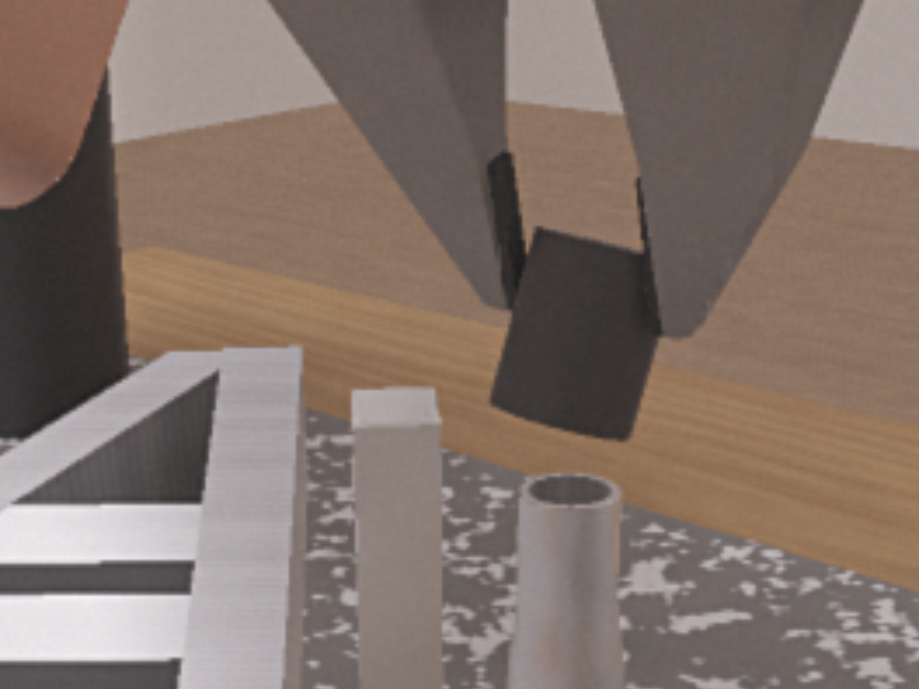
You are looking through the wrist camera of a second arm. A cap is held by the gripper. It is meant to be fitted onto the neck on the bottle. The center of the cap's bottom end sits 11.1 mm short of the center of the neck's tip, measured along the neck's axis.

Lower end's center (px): (558, 420)
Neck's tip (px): (569, 490)
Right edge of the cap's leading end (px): (630, 439)
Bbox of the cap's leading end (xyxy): [488, 400, 630, 441]
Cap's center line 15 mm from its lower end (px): (586, 323)
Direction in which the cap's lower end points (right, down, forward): [-0.24, 0.95, 0.21]
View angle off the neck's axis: 69.1°
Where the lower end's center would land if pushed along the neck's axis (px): (557, 490)
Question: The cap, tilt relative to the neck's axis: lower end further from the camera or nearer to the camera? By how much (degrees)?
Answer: 11.8° nearer
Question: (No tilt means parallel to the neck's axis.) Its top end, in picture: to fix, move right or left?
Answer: left
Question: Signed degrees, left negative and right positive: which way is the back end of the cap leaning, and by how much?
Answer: +14.3°
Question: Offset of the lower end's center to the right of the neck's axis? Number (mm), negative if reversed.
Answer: -1.8
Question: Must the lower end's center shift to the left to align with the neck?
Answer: No
